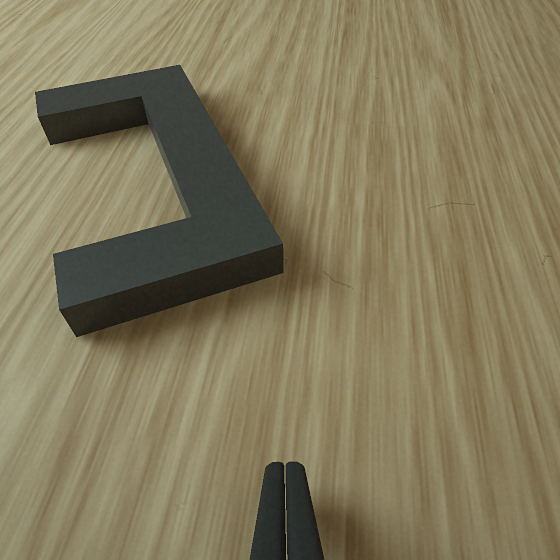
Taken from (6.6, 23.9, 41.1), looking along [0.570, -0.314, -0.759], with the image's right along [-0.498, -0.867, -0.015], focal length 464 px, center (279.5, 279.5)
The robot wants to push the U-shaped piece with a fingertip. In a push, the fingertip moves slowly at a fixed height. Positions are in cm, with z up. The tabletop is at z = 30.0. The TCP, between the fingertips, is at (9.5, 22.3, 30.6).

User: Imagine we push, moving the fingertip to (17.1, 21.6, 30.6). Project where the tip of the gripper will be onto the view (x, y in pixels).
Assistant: (183, 250)

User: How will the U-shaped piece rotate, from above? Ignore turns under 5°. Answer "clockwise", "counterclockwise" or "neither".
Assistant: neither

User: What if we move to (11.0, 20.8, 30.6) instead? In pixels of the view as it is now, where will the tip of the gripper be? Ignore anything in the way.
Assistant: (306, 388)

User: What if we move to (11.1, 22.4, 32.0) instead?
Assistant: (240, 391)
